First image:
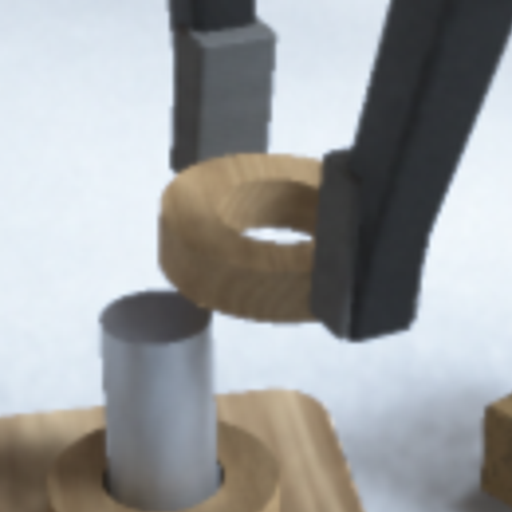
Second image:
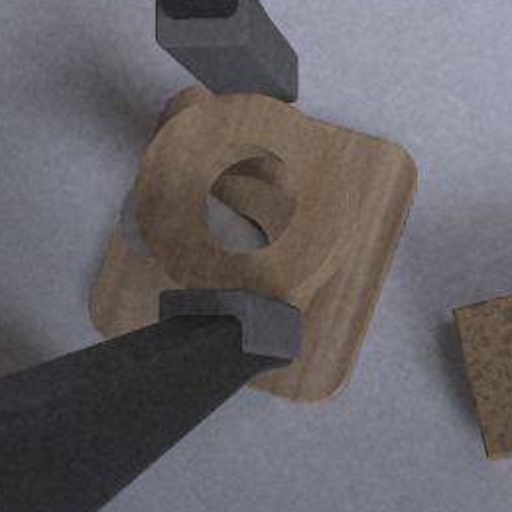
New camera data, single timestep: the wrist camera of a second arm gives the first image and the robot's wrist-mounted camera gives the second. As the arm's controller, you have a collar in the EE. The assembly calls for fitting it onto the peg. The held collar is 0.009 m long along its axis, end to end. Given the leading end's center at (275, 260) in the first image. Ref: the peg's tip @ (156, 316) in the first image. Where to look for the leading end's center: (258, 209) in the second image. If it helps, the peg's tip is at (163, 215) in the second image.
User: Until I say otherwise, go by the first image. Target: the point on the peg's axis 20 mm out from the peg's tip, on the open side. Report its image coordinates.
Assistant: (150, 188)
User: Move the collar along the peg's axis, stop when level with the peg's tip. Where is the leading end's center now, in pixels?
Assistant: (275, 287)
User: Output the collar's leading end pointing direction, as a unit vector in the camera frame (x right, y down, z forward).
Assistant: [-0.09, 0.87, 0.48]
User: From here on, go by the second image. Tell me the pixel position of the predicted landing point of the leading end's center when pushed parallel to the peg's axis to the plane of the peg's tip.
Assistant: (268, 216)
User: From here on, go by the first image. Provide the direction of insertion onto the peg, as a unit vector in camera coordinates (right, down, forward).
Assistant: [0.00, 0.90, 0.43]
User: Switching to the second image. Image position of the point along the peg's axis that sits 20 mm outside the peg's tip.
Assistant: (99, 176)
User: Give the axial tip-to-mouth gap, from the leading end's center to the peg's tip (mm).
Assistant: 4.3
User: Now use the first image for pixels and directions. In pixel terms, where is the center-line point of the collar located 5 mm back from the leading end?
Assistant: (277, 231)
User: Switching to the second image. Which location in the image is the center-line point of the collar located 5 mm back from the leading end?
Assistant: (248, 202)
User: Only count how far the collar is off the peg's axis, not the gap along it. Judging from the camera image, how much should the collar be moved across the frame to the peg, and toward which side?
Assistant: 18.8 mm toward the left
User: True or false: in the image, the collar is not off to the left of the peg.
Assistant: True
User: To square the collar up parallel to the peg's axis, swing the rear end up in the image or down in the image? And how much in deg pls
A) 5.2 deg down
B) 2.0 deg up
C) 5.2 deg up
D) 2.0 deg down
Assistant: C
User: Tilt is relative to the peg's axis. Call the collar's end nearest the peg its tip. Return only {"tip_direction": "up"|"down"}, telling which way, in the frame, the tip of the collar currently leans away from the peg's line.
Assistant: {"tip_direction": "up"}
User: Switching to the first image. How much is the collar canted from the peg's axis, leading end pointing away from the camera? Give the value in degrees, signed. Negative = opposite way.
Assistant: 3.6
